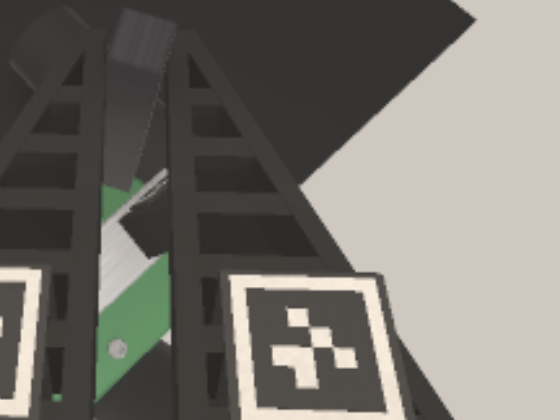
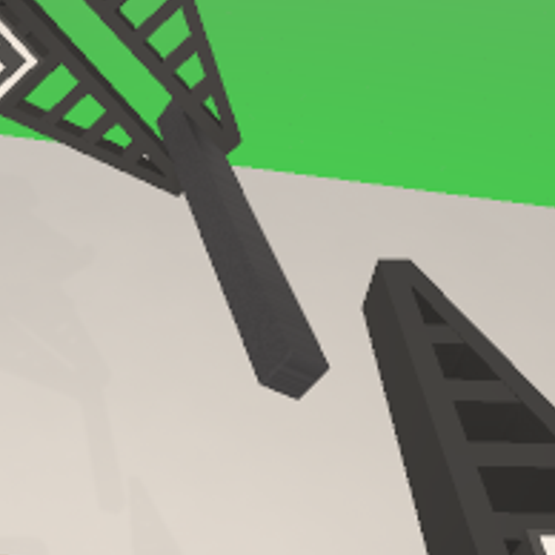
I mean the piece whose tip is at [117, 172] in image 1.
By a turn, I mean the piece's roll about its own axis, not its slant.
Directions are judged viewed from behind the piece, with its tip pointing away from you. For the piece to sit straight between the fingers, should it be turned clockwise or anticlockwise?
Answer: Anticlockwise

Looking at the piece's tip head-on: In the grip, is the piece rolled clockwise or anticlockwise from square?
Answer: Anticlockwise
